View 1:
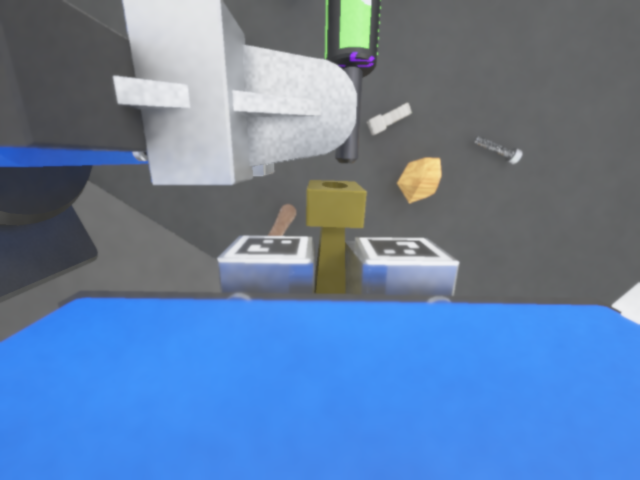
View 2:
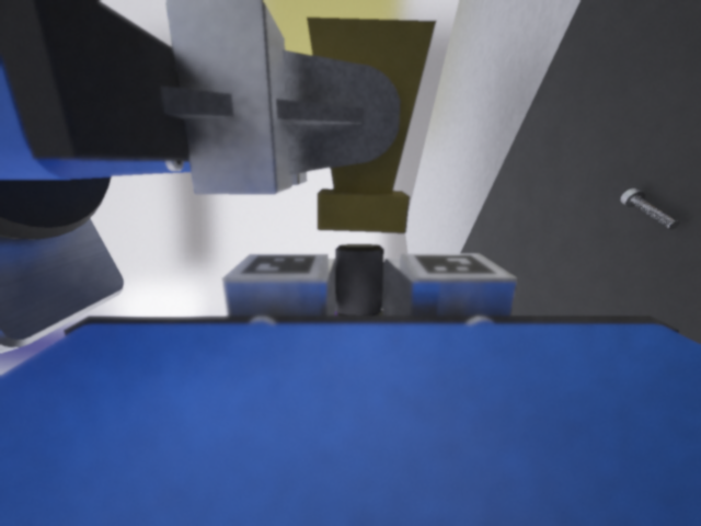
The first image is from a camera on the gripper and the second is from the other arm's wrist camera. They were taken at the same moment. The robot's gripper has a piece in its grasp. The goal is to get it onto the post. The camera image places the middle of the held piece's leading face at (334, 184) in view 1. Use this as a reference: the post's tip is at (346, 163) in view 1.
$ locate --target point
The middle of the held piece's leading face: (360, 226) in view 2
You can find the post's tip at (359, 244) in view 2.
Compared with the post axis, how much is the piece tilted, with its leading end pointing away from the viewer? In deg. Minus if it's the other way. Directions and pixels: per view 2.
1
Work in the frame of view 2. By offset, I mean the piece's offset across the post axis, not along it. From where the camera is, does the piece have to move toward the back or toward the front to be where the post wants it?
back
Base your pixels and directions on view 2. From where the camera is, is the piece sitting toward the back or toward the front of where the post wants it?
front
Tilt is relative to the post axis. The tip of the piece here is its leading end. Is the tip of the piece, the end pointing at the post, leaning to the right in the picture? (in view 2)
No
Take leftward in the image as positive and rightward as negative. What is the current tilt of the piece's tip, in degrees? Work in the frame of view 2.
2°
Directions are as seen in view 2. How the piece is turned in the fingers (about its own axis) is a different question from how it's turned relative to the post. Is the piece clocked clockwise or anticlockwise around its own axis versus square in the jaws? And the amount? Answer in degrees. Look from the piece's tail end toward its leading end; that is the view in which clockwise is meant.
0°
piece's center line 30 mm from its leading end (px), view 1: (329, 280)
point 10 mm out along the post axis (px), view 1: (344, 199)
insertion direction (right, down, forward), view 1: [0.01, -0.96, -0.30]
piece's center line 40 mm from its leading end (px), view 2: (368, 57)
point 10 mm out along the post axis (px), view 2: (360, 210)
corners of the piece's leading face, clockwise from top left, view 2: (321, 219), (399, 222), (407, 234), (316, 231)
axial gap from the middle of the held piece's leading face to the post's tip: 5.9 mm
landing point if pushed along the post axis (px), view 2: (360, 247)
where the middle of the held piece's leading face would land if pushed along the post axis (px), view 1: (335, 163)
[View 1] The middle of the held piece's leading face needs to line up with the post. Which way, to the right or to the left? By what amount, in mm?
right, 3.0 mm
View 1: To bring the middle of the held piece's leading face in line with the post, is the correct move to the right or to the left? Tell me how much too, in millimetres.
right, 3.0 mm
